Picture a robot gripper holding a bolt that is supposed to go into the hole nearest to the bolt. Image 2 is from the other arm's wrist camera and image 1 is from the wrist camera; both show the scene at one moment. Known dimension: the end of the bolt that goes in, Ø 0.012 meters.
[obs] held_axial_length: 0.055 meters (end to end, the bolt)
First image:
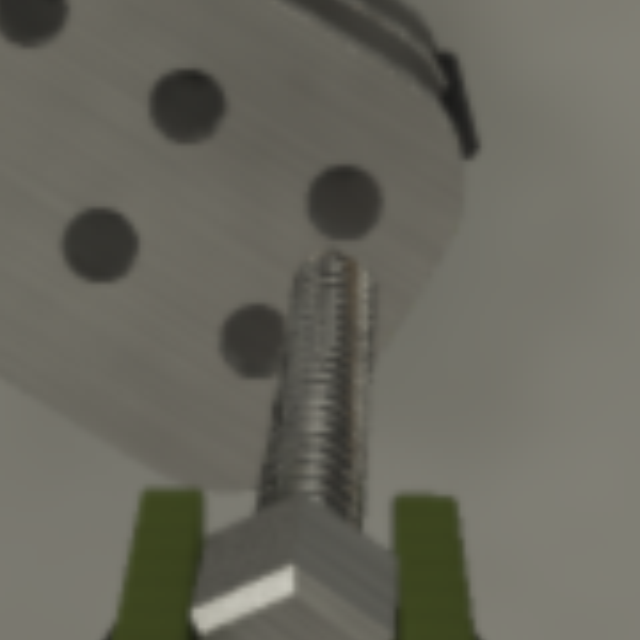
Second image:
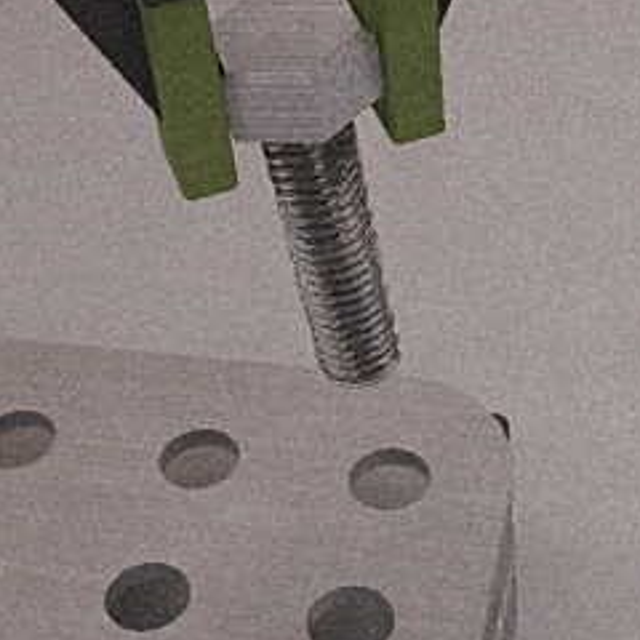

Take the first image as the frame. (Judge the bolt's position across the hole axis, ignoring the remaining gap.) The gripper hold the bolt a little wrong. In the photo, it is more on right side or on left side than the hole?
Left side
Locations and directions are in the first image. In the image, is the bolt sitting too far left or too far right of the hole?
Left
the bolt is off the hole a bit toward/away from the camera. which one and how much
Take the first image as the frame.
toward, 2.2 mm
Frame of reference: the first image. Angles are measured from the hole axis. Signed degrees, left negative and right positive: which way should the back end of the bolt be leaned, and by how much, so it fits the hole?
+4.6°
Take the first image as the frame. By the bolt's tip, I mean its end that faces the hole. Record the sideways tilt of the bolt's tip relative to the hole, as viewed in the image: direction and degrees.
Right, 4.6°
